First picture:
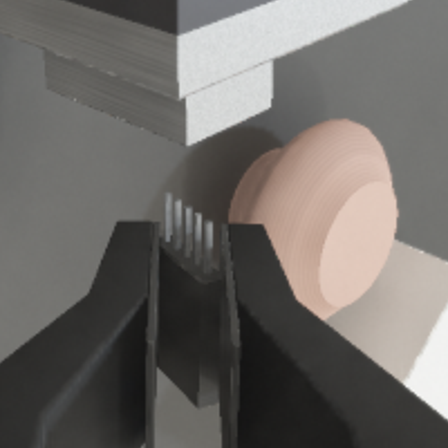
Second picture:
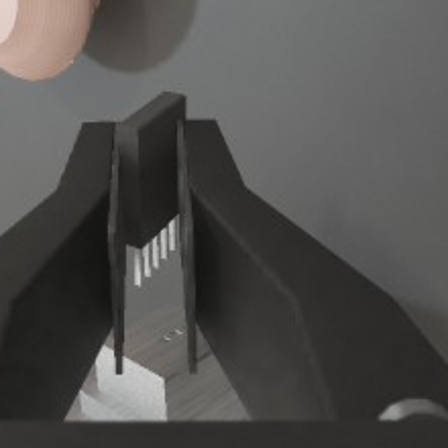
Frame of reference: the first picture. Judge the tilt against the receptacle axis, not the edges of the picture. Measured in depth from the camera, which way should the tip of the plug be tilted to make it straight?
Toward the camera
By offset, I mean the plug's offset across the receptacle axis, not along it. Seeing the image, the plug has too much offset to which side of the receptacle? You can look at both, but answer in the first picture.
The right
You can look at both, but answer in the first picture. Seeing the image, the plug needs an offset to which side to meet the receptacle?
The left
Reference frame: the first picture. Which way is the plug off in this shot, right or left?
It's off to the right.
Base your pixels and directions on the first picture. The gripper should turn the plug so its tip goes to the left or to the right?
So the tip goes to the left.
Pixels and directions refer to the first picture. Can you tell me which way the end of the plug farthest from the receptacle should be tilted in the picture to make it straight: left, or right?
Right
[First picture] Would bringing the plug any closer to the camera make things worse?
Yes
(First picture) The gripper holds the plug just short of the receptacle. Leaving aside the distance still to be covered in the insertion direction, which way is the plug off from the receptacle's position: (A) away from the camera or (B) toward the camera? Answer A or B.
B
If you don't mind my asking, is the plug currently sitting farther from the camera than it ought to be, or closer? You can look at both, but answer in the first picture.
closer
